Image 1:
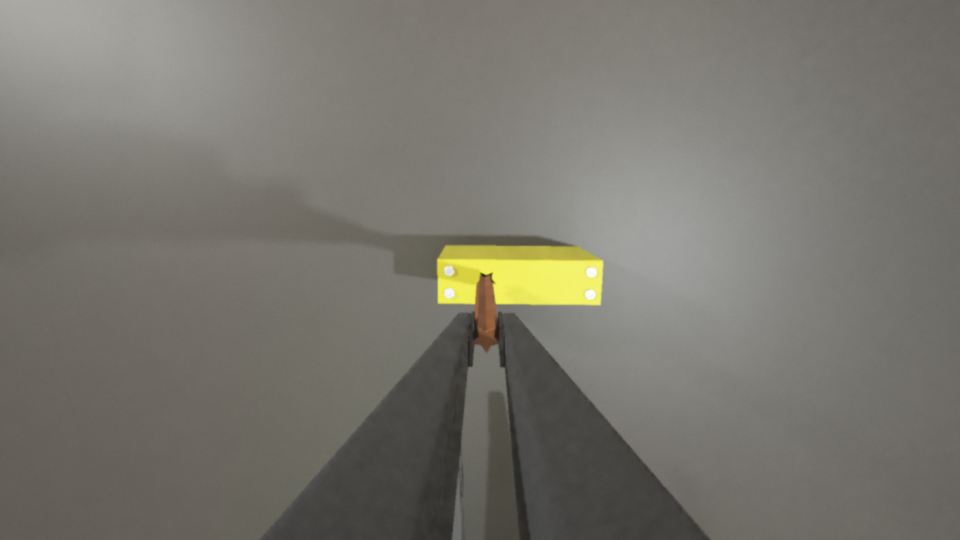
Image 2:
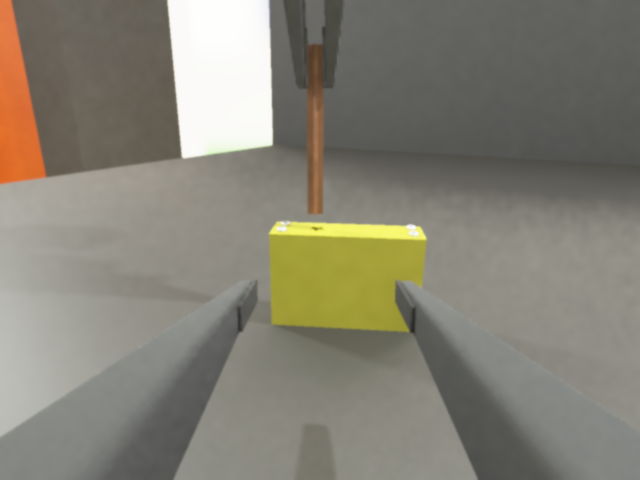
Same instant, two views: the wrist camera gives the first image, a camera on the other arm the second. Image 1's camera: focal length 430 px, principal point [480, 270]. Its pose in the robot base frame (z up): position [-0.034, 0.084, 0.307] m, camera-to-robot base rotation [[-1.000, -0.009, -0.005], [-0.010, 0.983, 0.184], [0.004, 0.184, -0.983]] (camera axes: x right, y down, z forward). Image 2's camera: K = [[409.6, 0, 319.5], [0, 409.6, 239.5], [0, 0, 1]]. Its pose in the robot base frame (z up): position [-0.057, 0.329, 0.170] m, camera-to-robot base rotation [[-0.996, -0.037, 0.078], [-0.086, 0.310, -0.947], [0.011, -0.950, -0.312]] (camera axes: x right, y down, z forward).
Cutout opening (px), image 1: [486, 280]
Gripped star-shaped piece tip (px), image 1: [484, 282]
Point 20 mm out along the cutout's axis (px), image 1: [487, 290]
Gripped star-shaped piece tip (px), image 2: [315, 213]
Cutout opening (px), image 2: [316, 228]
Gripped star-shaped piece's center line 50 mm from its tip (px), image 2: [315, 111]
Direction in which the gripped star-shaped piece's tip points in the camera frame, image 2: [0.00, 0.96, 0.29]
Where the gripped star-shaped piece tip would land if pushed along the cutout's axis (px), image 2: [315, 227]
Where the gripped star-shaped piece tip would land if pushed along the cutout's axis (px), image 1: [484, 278]
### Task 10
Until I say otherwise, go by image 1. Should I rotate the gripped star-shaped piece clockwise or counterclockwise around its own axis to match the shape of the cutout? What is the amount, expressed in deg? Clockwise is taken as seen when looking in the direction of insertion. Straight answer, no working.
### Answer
Clockwise, 1°
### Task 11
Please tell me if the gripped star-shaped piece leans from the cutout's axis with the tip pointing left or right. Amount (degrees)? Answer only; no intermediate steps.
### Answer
0°
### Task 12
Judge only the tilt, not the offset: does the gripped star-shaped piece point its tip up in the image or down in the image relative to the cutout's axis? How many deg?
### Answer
Down, 1°
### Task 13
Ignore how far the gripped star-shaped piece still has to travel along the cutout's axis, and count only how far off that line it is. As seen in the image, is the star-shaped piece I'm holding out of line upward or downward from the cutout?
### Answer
upward
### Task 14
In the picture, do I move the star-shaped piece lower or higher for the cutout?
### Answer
Move it lower in the picture.
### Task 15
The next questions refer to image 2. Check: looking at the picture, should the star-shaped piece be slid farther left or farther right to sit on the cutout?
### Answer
Farther right
